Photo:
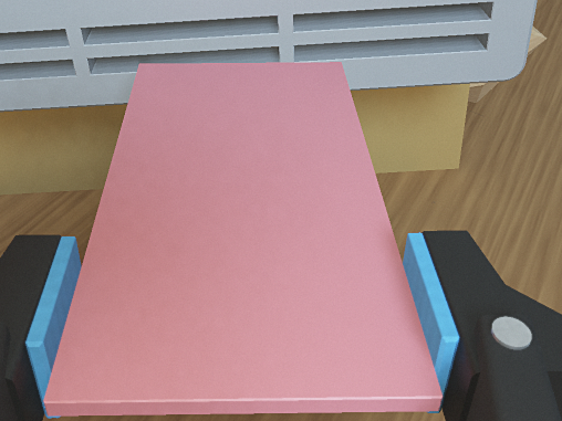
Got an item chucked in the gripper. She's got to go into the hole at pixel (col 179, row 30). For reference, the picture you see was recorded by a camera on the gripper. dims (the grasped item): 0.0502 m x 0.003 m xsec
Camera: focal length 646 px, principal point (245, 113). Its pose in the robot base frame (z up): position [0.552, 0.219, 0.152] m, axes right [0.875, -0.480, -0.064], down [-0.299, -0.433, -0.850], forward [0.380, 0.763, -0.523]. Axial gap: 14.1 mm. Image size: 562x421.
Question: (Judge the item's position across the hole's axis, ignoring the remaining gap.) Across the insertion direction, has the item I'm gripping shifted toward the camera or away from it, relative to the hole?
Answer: It has shifted away from the camera.
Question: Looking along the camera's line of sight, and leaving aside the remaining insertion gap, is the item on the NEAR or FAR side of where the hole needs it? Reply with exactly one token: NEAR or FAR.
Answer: FAR
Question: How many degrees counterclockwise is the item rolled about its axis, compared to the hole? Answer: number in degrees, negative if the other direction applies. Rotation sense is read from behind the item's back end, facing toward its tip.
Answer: -3
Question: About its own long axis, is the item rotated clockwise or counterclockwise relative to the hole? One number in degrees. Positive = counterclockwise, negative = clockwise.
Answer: -3
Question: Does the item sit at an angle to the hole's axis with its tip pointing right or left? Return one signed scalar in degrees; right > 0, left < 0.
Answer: 0
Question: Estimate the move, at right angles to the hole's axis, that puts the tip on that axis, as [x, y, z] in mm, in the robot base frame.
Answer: [-13.9, 7.4, 4.8]
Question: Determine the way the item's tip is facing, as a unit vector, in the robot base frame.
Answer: [0.47, 0.88, 0.00]
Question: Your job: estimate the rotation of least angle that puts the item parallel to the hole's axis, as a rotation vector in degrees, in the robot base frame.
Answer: [0, 0, 0]
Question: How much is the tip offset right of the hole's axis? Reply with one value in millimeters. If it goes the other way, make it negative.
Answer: 16
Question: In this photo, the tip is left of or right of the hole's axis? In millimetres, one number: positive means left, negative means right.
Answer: -16
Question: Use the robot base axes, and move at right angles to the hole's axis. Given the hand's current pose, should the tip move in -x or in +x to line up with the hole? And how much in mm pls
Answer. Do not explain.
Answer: -x, 14 mm
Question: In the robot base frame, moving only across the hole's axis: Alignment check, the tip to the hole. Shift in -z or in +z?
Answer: +z
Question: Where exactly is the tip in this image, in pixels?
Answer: (240, 67)
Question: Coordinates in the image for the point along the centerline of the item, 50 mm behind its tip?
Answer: (241, 193)
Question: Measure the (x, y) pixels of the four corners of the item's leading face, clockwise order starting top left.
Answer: (139, 63), (341, 61), (340, 72), (140, 74)
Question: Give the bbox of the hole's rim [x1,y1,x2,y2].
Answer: [80, 16, 278, 45]
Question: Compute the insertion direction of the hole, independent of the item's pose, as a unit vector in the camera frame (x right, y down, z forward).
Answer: [-0.01, -0.52, 0.85]
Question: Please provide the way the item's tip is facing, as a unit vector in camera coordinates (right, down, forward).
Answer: [-0.01, -0.52, 0.85]
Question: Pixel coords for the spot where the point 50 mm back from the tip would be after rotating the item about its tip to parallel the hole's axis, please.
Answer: (241, 193)
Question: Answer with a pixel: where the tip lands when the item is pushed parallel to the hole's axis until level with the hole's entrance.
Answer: (240, 43)
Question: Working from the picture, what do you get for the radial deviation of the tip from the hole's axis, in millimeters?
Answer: 16 mm
